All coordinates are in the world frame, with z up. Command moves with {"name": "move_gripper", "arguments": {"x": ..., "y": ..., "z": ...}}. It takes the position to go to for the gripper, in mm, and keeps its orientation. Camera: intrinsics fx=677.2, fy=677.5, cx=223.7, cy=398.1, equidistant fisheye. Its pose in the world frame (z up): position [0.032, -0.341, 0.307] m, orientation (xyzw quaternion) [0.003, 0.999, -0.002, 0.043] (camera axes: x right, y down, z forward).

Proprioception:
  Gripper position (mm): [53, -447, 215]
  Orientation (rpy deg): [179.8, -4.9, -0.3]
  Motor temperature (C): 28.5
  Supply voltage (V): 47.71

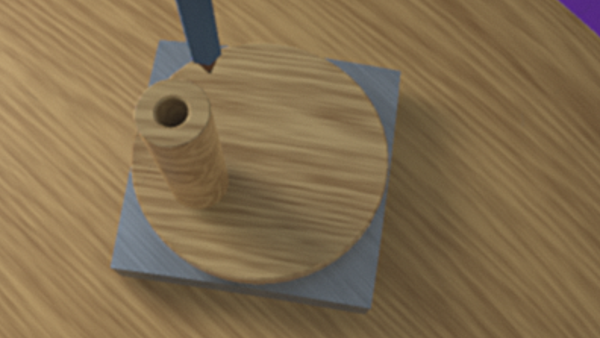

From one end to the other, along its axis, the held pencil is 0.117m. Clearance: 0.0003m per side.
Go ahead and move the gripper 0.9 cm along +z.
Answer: {"name": "move_gripper", "arguments": {"x": 53, "y": -447, "z": 224}}

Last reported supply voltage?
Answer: 47.71 V
